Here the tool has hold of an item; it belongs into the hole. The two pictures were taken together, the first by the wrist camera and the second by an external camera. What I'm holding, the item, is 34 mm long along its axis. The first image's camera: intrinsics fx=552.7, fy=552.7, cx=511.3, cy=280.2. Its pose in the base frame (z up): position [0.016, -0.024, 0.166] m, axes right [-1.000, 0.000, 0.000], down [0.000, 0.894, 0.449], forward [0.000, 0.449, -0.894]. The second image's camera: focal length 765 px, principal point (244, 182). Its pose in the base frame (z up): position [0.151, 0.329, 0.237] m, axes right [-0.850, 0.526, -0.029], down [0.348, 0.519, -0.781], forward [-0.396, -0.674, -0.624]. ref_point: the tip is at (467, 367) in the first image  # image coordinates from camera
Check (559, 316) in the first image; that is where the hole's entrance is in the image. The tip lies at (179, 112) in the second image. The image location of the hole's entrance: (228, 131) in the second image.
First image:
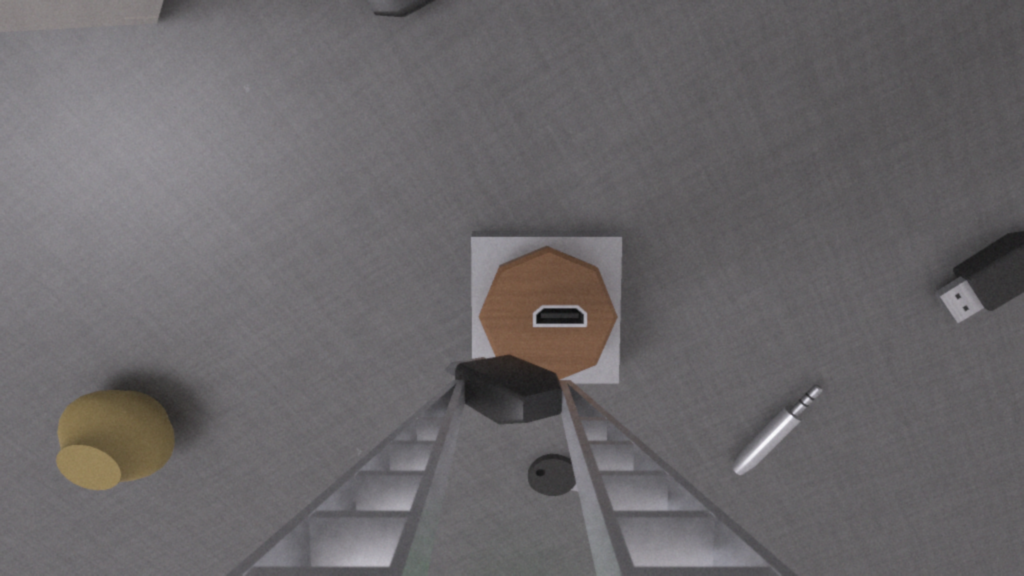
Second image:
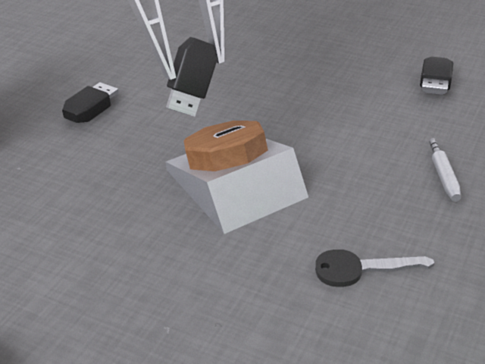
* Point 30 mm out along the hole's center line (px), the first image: (570, 338)
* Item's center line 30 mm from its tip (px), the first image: (533, 400)
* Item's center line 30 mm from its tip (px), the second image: (199, 48)
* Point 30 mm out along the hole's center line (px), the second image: (214, 72)
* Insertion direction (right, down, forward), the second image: [0.21, 0.91, 0.36]
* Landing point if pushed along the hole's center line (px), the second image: (189, 152)
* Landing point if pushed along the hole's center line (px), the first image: (472, 349)
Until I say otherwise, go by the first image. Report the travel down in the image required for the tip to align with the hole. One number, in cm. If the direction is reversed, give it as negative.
-1.0
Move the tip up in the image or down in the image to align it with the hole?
Up
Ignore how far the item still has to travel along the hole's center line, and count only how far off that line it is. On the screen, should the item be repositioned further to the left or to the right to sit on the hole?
It should be repositioned further to the right.
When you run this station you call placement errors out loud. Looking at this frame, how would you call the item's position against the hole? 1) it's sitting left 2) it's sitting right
1
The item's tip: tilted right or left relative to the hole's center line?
Left
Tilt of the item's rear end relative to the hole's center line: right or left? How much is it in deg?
Right, 34 degrees
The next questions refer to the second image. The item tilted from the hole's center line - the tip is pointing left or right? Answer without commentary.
Left
